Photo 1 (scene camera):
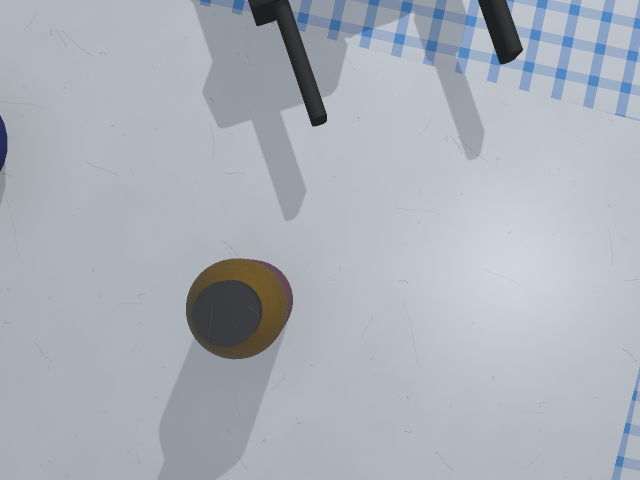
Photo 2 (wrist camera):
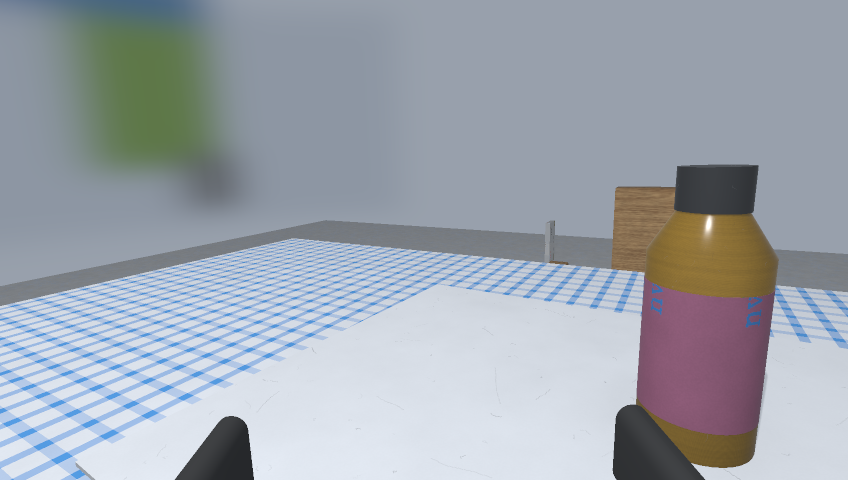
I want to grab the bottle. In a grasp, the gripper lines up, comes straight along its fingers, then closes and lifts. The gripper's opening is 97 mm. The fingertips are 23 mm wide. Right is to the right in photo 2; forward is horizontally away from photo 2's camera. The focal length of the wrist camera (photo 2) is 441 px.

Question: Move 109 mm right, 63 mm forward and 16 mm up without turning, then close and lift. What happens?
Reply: It slips out as the fingers close.

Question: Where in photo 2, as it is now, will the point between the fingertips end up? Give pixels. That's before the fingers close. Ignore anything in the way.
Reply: (701, 303)

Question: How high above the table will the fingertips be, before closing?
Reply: 68 mm
